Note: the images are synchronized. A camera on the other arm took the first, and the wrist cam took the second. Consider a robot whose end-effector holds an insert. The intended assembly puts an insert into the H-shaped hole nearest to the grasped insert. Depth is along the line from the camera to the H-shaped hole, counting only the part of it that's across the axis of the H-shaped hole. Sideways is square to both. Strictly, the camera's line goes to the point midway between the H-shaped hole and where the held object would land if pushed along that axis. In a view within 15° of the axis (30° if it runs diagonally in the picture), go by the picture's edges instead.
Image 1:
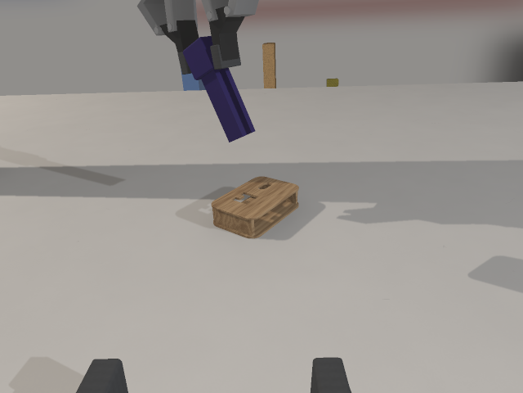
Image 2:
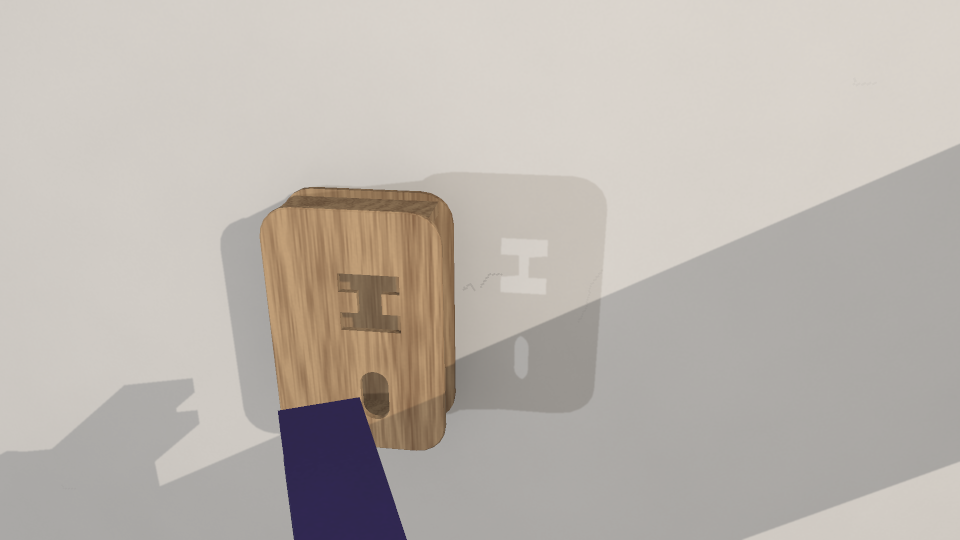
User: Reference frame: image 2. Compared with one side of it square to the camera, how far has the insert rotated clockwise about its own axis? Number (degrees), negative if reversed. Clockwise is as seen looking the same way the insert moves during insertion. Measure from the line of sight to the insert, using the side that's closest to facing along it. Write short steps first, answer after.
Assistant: Across its leading end, its midline runs from x=281, y=445 to x=361, y=430
Square to the camera, that would run from x=282, y=448 to x=361, y=427
So it's rolled about 6° clockwise
Final answer: +6
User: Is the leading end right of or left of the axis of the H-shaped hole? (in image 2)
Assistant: right
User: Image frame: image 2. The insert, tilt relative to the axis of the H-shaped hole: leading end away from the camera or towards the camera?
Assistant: away
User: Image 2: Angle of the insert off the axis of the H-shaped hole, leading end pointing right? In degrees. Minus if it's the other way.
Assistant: -21
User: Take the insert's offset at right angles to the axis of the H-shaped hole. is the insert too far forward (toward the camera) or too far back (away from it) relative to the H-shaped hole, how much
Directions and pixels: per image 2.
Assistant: too far back, 3.2 mm
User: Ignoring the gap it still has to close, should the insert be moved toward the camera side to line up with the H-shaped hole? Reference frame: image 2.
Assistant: Yes
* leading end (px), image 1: x=242, y=136
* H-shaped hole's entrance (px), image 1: x=245, y=197
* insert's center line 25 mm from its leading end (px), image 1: x=228, y=104
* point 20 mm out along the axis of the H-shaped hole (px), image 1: x=243, y=174
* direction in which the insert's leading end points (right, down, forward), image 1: [0.40, 0.90, 0.18]
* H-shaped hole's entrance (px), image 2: x=369, y=303
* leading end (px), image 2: x=322, y=437
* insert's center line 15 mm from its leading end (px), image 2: x=333, y=486
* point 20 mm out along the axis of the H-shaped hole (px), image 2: x=345, y=342
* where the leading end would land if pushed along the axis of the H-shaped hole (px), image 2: x=384, y=325
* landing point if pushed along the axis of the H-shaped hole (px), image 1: x=246, y=194
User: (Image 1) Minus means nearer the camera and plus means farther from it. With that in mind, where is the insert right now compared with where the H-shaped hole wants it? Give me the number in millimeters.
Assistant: +6.5 mm
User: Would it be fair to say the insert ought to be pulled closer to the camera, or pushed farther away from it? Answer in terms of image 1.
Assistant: pulled
